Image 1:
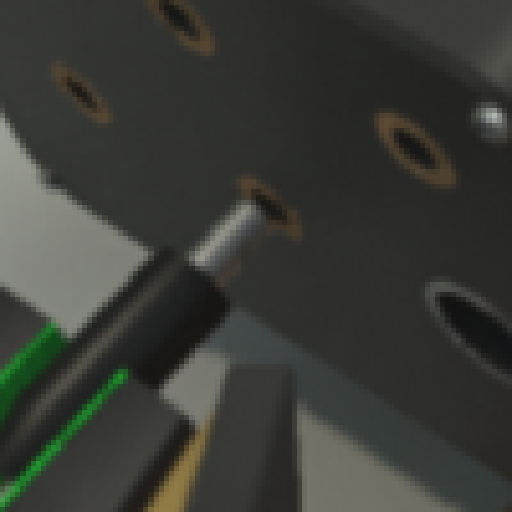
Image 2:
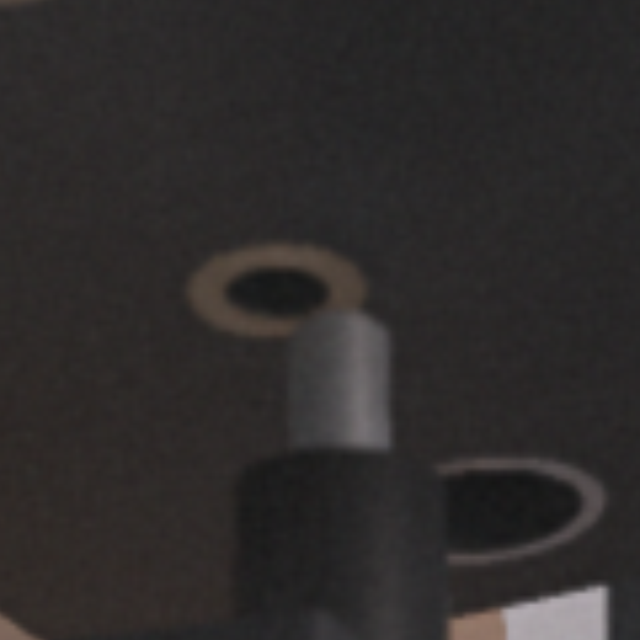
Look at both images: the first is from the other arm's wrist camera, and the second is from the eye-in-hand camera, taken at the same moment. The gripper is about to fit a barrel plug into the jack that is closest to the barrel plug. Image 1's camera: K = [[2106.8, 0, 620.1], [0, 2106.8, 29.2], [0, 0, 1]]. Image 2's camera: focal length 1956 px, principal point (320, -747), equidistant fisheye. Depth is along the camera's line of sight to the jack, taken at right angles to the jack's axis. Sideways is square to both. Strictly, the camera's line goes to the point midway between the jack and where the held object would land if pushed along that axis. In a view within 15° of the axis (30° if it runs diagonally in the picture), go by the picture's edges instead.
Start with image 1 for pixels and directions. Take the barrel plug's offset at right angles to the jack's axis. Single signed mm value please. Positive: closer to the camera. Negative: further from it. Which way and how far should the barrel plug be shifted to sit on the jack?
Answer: -3.4
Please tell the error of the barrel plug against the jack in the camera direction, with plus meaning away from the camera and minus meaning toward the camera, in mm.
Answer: -3.4 mm
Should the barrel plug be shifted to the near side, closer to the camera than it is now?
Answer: No
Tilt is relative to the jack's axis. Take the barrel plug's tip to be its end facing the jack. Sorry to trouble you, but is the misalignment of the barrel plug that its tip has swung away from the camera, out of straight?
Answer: No
